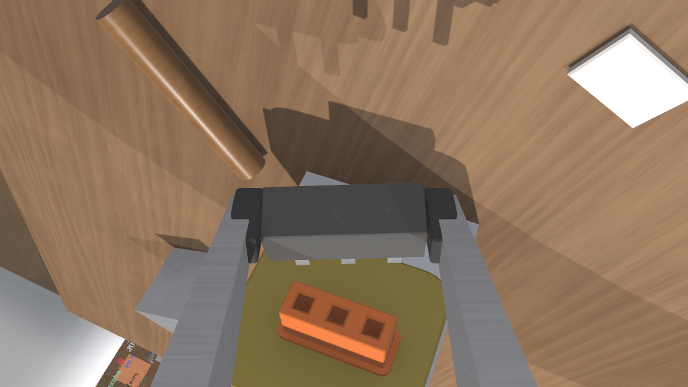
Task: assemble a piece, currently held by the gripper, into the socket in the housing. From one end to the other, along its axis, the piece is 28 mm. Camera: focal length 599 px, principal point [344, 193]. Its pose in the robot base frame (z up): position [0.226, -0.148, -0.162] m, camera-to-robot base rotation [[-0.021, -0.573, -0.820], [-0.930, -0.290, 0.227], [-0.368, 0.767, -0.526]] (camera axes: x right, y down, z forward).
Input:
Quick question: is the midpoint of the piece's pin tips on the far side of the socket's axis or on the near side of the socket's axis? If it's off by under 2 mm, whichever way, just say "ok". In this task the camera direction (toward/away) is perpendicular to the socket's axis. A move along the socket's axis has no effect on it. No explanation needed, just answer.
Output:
ok
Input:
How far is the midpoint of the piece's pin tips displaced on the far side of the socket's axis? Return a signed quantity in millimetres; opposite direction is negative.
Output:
-0.9
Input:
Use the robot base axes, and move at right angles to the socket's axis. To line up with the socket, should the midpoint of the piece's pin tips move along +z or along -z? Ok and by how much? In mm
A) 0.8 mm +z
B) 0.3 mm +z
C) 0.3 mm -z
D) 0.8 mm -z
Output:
A
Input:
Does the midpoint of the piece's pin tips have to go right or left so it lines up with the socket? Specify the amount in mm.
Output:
4.0 mm left
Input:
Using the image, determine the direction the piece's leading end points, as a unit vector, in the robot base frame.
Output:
[-0.99, 0.01, -0.11]
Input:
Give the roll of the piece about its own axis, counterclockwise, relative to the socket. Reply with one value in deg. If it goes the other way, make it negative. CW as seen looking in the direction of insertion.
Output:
22
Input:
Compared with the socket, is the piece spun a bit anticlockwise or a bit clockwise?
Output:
anticlockwise
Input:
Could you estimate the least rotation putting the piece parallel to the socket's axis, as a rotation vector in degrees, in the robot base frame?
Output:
[0, 6, 1]
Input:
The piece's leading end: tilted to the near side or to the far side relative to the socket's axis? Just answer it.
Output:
Far side
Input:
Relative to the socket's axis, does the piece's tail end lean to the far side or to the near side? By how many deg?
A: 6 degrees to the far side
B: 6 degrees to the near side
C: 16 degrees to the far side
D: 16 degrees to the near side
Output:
B
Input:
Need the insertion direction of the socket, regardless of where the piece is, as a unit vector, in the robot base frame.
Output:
[-1.00, 0.00, 0.00]
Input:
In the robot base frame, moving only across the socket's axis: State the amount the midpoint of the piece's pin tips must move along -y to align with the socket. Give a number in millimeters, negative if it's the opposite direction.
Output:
-4.1
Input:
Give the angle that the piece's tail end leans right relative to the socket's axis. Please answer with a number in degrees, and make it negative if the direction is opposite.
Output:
-2
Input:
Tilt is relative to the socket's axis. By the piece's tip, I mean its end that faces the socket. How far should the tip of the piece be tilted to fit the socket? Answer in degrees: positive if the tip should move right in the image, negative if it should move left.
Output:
-2°
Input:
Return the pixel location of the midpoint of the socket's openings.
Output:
[337, 314]
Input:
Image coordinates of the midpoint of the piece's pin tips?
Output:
[348, 257]
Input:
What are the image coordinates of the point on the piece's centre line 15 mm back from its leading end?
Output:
[345, 233]
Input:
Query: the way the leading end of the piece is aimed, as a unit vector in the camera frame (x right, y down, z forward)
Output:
[0.05, 0.48, 0.88]
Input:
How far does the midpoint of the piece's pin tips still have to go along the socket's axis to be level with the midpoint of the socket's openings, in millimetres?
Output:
38.9 mm
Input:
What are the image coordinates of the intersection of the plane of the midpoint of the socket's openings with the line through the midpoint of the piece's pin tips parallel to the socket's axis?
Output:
[350, 316]
